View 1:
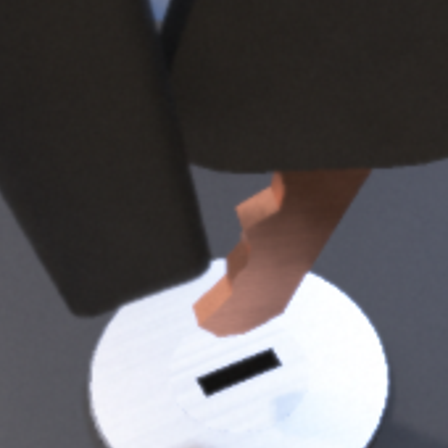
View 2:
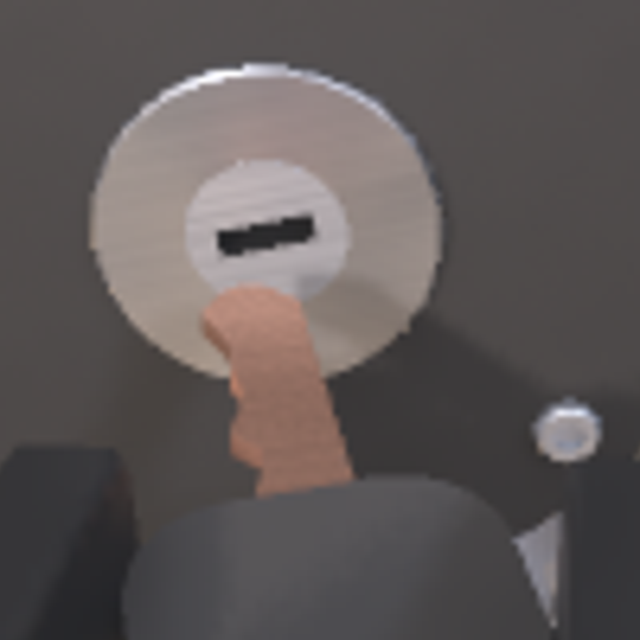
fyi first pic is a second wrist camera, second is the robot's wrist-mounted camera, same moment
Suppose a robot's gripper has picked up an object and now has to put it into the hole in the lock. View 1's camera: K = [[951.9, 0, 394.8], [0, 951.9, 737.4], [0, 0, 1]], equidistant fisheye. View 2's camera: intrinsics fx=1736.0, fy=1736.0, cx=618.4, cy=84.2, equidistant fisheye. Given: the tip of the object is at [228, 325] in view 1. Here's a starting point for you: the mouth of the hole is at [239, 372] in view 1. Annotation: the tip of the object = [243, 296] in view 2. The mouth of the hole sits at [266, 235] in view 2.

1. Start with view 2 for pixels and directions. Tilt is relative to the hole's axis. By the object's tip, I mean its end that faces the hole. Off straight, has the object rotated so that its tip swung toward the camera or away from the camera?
Toward the camera
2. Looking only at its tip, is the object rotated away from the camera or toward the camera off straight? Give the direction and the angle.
Toward the camera, 6°
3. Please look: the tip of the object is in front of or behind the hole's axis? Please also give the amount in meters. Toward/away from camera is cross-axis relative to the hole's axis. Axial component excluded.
behind, 0.001 m
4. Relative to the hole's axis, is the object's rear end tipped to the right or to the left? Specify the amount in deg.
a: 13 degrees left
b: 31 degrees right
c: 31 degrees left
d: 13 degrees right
d
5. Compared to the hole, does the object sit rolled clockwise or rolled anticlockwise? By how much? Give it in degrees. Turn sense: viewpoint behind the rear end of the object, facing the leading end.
clockwise, 9 degrees
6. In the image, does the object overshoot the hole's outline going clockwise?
Yes.
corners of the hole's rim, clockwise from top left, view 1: [195, 378], [272, 347], [283, 365], [206, 398]
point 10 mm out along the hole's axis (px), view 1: [241, 316]
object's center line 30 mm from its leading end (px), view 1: [337, 118]
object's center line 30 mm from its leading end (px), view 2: [309, 544]
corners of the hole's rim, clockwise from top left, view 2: [214, 232], [311, 213], [318, 239], [222, 258]
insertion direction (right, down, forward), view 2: [-0.13, -0.37, 0.92]
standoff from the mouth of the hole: 0.010 m
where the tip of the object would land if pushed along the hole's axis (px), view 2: [250, 242]
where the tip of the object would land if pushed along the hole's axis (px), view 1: [227, 380]
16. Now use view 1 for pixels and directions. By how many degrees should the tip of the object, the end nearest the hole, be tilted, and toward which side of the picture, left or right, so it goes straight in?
13° to the right
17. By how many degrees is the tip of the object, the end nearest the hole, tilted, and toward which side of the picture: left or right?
13° to the left
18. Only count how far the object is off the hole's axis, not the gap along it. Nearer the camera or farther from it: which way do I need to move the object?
Farther from it.
